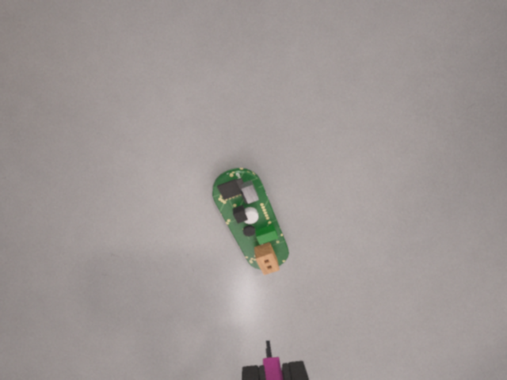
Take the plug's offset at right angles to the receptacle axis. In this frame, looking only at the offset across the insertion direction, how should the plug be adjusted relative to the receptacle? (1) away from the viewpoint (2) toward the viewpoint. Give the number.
1
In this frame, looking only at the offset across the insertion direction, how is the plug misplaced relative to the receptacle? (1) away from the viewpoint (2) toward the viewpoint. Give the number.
2
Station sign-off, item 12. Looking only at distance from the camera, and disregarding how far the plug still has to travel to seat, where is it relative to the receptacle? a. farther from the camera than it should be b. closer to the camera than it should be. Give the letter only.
b
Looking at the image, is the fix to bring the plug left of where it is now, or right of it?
The fix is to bring it right.
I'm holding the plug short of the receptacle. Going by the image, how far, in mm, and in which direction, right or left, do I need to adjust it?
6.4 mm, right
